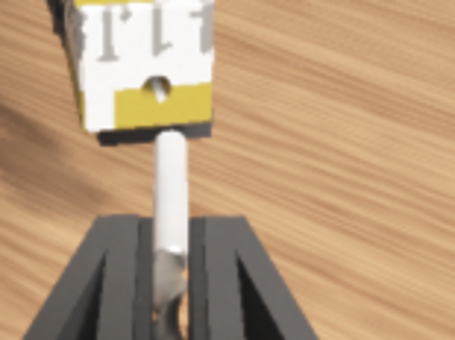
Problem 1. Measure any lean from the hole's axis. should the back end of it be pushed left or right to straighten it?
right
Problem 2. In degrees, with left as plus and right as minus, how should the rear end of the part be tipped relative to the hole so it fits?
-10°
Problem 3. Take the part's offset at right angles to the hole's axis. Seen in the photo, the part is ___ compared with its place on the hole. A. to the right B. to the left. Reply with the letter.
B
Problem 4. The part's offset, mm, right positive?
-0.8 mm
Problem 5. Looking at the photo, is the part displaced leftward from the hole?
Yes
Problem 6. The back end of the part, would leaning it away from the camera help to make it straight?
Yes
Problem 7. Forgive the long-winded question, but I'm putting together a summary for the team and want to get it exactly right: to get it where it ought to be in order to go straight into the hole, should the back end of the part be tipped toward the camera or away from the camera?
Away
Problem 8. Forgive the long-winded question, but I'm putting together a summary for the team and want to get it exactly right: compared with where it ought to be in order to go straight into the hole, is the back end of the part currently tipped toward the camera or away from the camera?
Toward
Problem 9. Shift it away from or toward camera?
Toward
